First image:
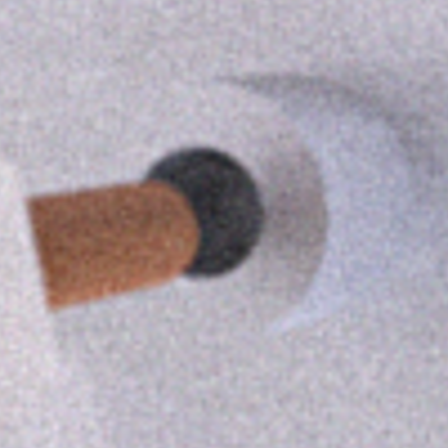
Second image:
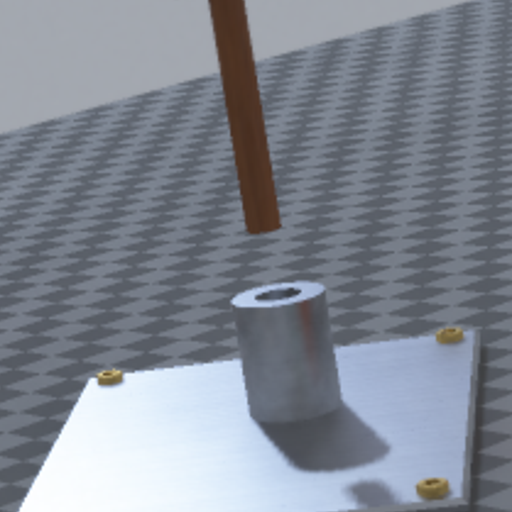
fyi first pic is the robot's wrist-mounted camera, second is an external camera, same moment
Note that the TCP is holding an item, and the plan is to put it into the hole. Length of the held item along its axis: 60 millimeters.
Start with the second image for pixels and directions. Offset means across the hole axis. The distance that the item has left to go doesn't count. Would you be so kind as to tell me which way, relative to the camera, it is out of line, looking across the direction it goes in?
Away from the camera
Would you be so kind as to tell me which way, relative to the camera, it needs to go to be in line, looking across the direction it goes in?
Toward the camera
